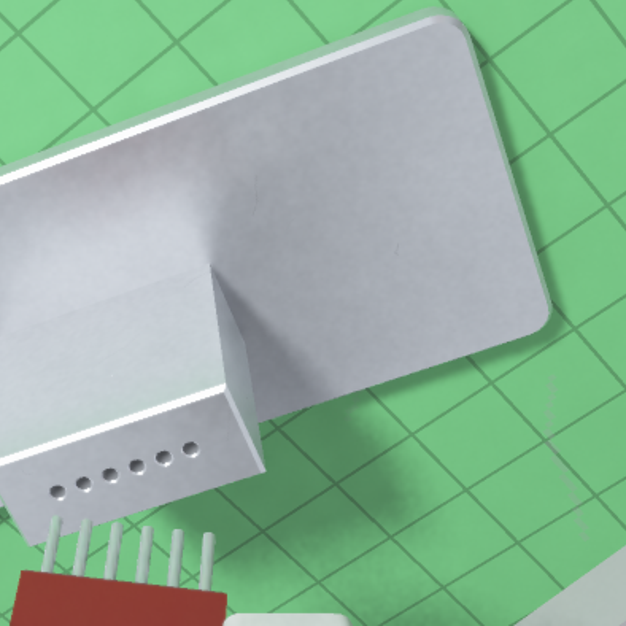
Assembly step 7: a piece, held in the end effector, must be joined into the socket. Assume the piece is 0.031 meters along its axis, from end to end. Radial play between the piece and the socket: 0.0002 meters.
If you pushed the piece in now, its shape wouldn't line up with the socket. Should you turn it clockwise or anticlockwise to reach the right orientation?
Turn it anticlockwise.
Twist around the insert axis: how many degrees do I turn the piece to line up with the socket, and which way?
23°, counterclockwise
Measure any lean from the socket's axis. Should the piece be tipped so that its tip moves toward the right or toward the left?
Its tip should move toward the left.
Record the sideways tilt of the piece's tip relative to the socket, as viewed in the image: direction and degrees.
Right, 8°
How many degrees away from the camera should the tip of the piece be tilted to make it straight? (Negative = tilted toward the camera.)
11°
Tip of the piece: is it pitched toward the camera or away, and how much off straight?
Toward, 11°
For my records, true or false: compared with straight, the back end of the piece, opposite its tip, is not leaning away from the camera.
False
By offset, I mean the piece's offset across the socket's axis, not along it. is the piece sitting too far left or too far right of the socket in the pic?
too far right
